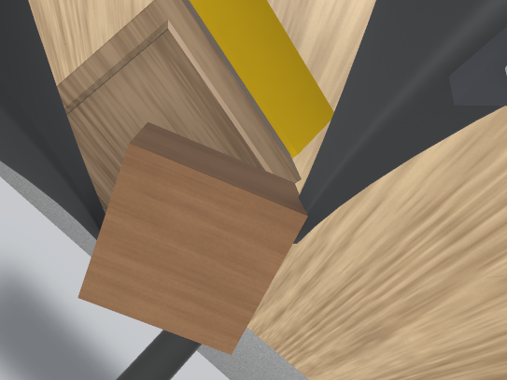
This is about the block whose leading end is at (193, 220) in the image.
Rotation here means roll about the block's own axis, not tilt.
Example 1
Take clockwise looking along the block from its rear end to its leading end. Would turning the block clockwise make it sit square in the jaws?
no

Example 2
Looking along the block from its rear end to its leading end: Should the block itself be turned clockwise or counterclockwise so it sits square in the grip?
counterclockwise
